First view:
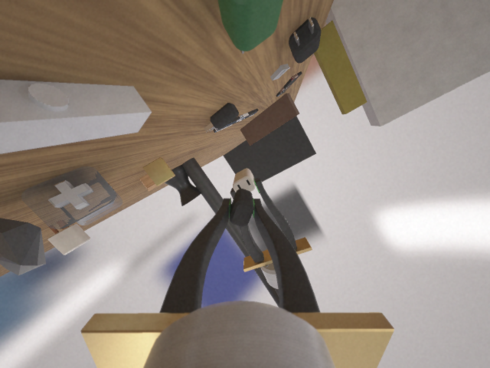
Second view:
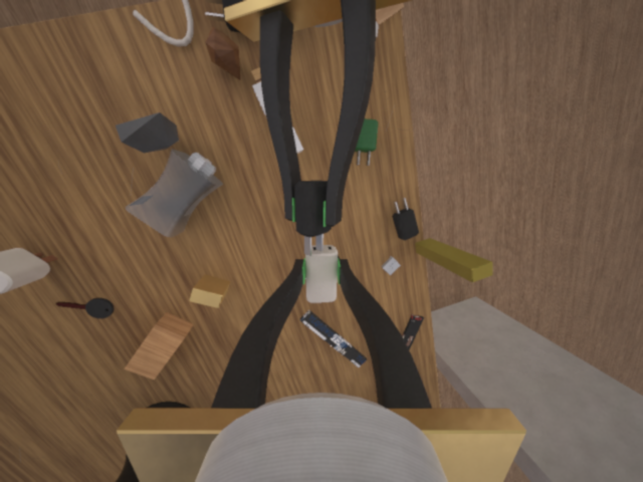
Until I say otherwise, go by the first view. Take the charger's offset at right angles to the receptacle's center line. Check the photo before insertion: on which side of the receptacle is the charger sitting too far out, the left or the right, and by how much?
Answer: The left, 1.8 mm
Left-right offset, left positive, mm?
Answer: 1.8 mm
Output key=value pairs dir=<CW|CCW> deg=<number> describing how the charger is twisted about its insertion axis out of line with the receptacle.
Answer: dir=CCW deg=40
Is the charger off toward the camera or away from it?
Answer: away
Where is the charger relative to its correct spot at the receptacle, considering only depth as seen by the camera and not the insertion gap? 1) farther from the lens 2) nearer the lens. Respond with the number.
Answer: 1
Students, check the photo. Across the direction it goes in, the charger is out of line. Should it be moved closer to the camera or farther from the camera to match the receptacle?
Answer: Closer
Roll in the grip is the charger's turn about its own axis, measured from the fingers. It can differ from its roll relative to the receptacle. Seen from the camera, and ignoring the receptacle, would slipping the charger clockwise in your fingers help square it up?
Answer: No
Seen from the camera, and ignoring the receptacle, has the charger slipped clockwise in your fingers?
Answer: Yes
